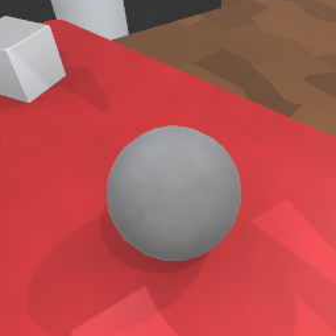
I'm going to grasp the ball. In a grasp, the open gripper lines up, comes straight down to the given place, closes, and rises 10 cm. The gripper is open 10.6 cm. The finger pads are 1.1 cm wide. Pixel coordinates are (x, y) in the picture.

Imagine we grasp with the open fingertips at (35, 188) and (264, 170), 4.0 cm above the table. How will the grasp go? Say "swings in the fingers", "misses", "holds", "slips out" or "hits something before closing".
holds
